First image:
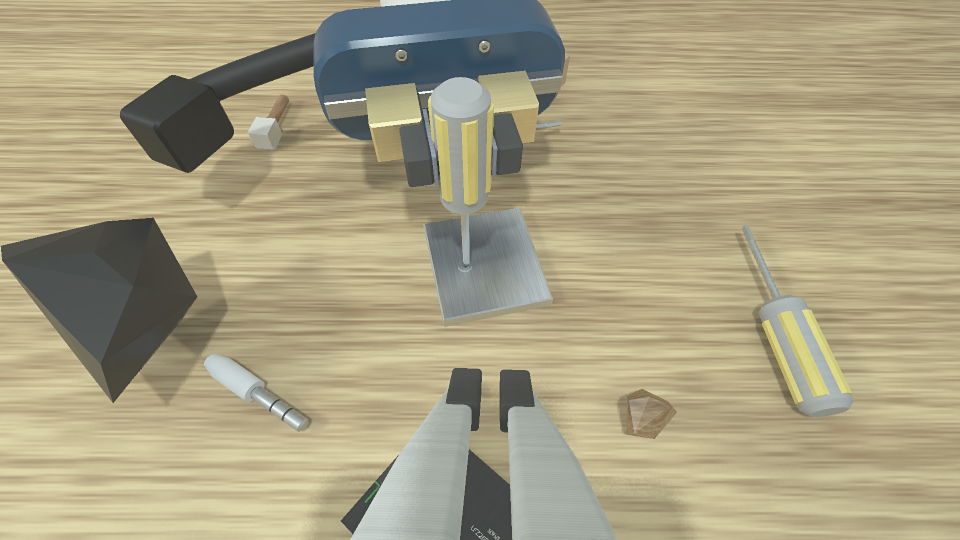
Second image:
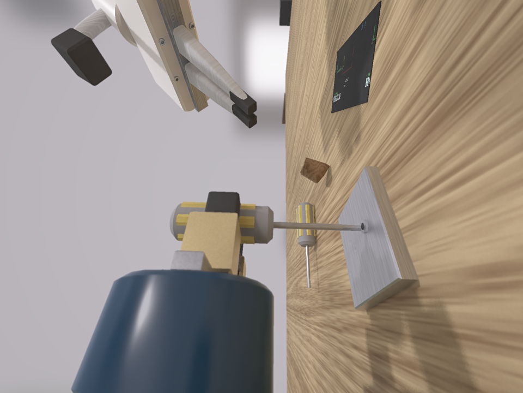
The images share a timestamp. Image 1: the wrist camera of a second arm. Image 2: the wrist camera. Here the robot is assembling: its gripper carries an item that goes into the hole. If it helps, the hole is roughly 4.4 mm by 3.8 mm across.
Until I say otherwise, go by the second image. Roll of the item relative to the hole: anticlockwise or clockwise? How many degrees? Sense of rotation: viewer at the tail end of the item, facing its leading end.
Unclear from this view: somewhere between 15° clockwise and 20° anticlockwise. A closer look or another angle would help.
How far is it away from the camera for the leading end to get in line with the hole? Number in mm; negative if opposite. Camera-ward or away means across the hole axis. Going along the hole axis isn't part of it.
-1
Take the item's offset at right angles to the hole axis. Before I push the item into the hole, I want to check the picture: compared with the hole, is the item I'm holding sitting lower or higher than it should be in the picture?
lower
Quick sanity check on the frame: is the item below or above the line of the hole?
Below
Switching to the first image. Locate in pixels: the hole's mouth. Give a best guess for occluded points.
[464, 264]
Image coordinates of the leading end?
[466, 262]
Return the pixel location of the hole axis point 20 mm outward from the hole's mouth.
[464, 241]
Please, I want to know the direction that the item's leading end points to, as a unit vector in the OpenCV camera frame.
[-0.01, 0.54, 0.84]
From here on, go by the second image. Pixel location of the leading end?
[360, 228]
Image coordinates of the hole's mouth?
[362, 226]
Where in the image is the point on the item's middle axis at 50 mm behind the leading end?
[269, 224]
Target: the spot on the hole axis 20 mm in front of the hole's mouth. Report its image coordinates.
[326, 225]
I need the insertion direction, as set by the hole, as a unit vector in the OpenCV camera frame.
[1.00, 0.03, -0.02]
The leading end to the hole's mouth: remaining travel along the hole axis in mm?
1 mm
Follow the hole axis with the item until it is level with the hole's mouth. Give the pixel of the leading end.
[362, 228]
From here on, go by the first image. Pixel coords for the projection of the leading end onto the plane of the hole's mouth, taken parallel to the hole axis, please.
[466, 263]
